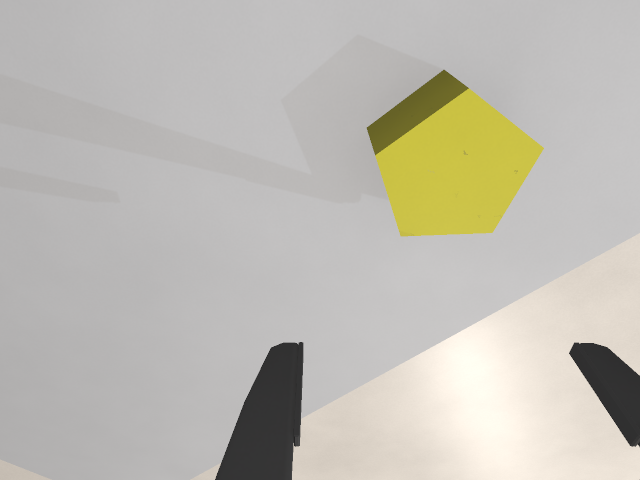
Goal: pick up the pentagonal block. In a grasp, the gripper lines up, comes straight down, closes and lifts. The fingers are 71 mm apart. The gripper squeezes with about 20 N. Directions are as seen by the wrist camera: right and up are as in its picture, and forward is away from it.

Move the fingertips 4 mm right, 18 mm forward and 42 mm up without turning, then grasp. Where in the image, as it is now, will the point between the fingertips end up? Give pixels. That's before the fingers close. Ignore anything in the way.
(434, 197)

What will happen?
It's held firmly, and lifts cleanly.
